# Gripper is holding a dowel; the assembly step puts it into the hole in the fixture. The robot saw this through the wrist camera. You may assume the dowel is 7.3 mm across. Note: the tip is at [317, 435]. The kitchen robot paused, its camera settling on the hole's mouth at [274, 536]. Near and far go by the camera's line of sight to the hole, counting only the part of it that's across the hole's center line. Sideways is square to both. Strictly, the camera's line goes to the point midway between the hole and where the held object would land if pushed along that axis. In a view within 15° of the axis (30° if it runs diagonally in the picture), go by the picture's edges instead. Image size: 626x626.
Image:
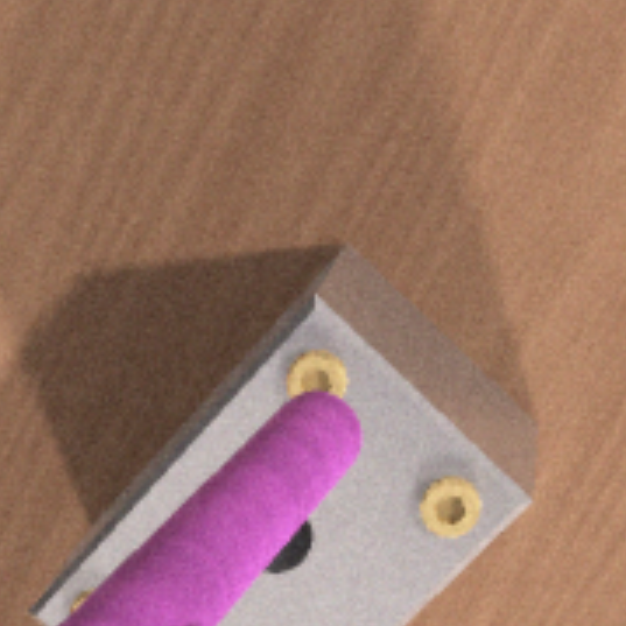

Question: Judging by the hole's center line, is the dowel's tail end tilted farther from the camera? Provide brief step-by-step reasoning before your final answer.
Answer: Tip at [317, 435]
30 mm back along its center line: [202, 559]
If it were straight, that would be at [268, 542]
The difference has a component of 45.3 px farther from the camera
At about 14.1 px/mm, that's 45.3 / 14.1 = 3.2 mm
Its tail end leans asin(3.2 / 30) = 6° that way, so its tip points closer to the camera
Answer: Yes
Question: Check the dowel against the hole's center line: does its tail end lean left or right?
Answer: Left
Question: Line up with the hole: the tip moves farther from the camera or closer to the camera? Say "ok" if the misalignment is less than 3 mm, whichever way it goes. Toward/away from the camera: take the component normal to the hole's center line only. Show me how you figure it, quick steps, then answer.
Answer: Tip at [317, 435], hole at [274, 536]
Gap along the axis ≈ 30.1 mm
Pushed straight in, it lands at [353, 358]
Its miss has a component of 194.3 px closer to the camera
Scale that way ≈ 10.28 px/mm
Offset = 194.3 / 10.28 = 18.9 mm
Answer: Farther
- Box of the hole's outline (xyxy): [235, 498, 312, 572]
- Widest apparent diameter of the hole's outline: 77 px
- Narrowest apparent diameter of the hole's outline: 74 px
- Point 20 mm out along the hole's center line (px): [245, 599]
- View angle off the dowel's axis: 22°
